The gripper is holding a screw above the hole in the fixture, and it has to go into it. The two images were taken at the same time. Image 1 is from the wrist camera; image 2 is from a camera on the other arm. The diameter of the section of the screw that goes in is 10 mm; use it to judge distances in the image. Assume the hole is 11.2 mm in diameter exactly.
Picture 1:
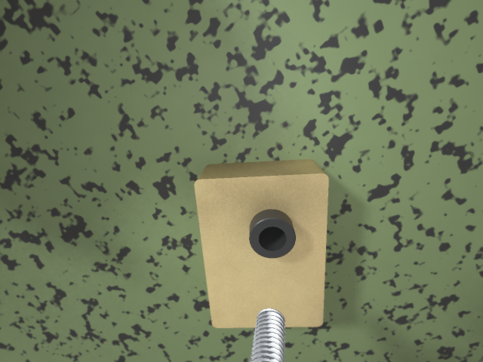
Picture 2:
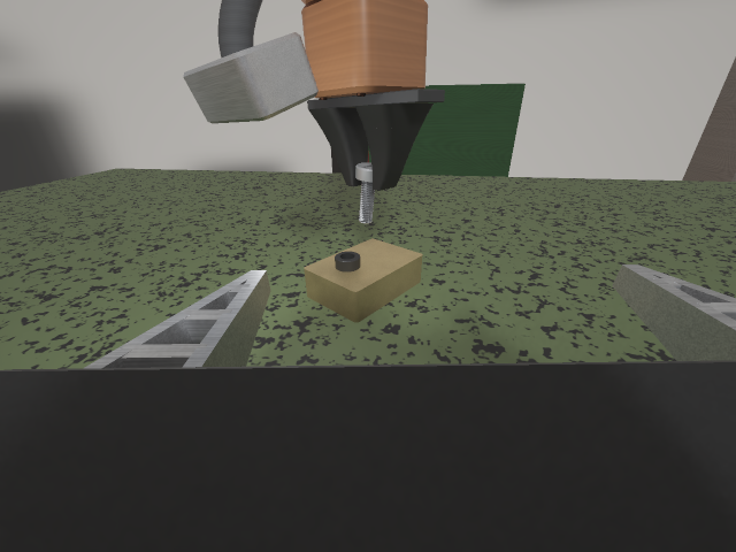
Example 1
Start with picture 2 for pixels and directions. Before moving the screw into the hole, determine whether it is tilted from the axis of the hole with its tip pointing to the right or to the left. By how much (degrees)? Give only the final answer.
5° left
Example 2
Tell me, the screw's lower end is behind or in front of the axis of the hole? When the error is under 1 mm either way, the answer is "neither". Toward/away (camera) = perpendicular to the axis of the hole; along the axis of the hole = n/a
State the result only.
behind
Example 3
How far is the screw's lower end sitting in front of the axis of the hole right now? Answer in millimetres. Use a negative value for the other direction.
-11
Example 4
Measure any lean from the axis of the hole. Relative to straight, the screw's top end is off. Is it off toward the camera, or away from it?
toward
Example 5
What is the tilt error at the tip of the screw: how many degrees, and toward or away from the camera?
5° away from the camera
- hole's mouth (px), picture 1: (272, 239)
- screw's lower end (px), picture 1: (271, 318)
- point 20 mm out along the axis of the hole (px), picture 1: (276, 270)
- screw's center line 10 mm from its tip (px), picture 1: (268, 345)
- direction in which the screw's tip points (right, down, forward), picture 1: [0.17, -0.31, 0.93]
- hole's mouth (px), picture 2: (347, 256)
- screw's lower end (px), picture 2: (365, 221)
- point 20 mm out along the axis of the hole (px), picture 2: (346, 230)
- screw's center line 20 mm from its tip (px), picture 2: (367, 194)
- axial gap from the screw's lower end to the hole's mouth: 23 mm
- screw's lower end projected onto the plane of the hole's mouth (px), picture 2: (365, 249)
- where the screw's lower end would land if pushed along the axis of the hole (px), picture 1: (267, 275)
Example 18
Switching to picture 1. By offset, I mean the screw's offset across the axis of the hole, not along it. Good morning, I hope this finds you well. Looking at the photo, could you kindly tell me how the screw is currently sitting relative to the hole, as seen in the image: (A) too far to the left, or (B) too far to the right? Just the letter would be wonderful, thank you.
A
